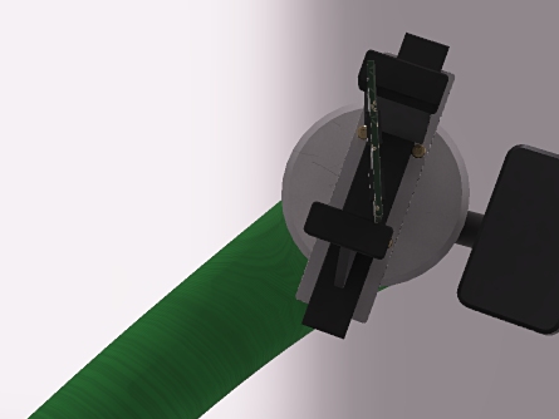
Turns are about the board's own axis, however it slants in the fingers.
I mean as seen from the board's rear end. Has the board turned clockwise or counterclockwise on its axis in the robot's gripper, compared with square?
clockwise

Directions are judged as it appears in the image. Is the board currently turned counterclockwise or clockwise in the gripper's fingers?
counterclockwise

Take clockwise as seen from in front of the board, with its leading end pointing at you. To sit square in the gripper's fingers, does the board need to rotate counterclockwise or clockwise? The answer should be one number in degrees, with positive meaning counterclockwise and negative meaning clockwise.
-23

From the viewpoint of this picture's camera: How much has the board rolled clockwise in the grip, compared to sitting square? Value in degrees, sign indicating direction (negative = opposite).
-23
